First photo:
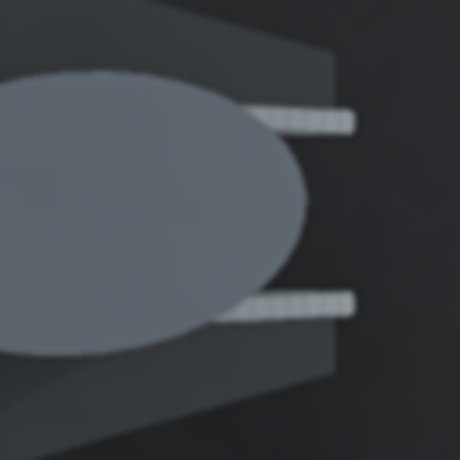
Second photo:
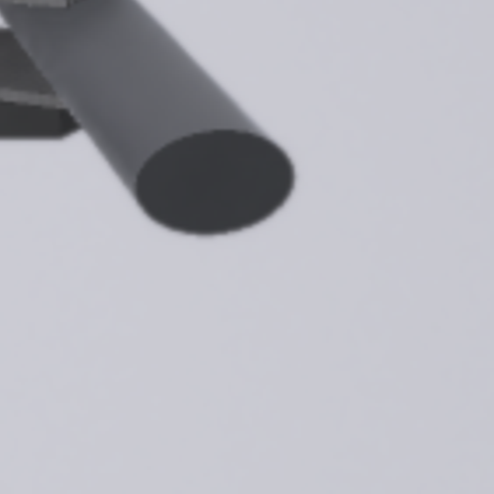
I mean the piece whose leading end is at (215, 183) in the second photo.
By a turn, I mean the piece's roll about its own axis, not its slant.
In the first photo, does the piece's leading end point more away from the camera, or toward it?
Away

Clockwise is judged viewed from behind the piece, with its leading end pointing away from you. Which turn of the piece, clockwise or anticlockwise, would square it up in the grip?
Clockwise

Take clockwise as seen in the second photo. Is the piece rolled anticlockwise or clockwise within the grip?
Clockwise

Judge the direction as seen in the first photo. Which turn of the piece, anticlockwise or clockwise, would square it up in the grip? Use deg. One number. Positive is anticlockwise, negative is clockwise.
-6

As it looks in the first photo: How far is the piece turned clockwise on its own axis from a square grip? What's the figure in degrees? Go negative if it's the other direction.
-6
